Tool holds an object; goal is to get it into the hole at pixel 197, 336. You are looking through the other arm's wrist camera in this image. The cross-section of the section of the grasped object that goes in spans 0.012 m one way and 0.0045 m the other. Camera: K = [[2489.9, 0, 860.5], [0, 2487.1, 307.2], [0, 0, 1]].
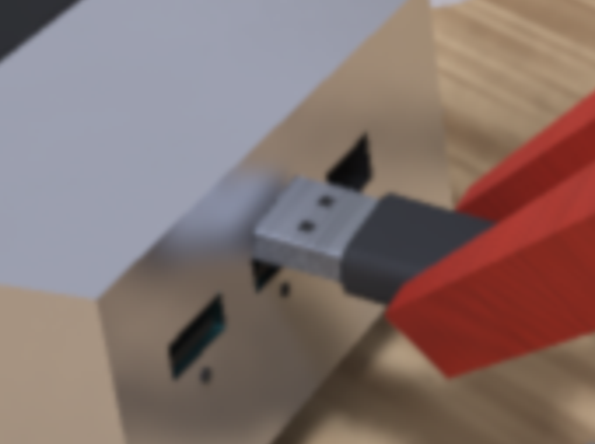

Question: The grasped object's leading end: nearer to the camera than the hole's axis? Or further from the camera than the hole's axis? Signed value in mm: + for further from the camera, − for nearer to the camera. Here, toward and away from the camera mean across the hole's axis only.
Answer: 13.2
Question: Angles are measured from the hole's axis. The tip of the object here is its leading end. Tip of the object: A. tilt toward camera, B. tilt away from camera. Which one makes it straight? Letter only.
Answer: B
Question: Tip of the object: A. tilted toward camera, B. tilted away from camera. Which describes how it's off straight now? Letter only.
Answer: A
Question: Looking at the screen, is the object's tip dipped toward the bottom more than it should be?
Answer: No
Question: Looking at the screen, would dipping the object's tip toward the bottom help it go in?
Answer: Yes
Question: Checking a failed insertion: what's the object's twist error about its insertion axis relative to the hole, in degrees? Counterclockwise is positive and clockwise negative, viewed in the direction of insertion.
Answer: 7°
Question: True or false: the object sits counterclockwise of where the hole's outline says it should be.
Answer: True.
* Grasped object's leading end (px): (274, 215)
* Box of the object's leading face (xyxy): [250, 173, 296, 258]
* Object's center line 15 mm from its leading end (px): (387, 248)
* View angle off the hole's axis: 61 deg
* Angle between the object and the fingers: 47 deg
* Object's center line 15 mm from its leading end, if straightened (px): (385, 232)
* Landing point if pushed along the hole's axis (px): (270, 215)
